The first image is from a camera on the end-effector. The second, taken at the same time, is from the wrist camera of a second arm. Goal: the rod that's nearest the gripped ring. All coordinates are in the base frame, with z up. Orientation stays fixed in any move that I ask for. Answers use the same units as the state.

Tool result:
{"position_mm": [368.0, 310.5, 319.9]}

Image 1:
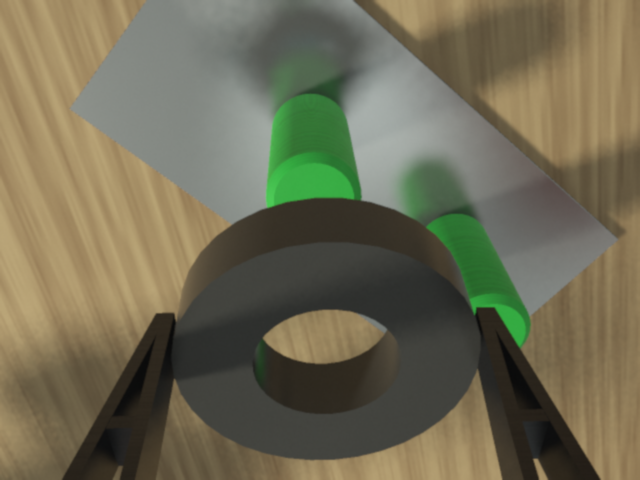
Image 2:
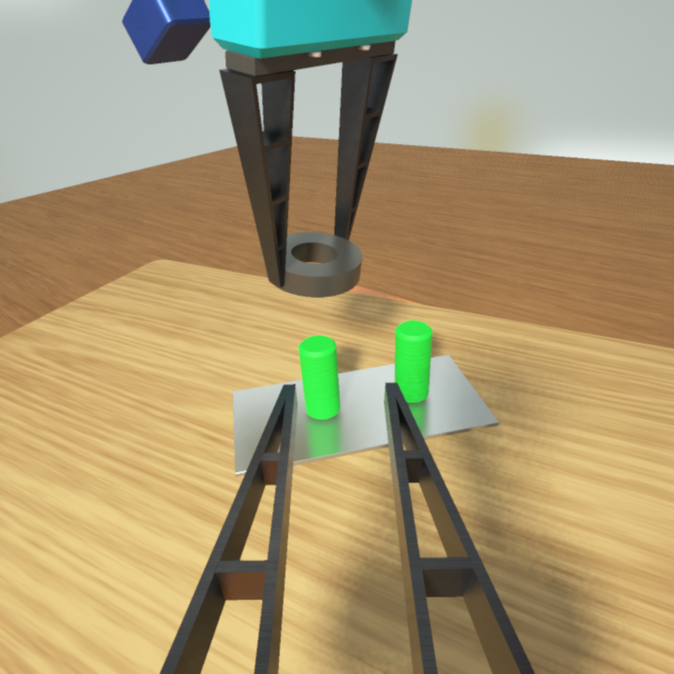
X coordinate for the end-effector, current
368.0

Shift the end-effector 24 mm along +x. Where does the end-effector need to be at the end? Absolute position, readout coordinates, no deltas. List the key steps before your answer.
Now at [368.0, 310.5, 319.9]
Move by [24.0, 0.0, 0.0]
x: 368.0 + 24.0 = 392.0
y: 310.5 + 0.0 = 310.5
z: 319.9 + 0.0 = 319.9
Answer: [392.0, 310.5, 319.9]
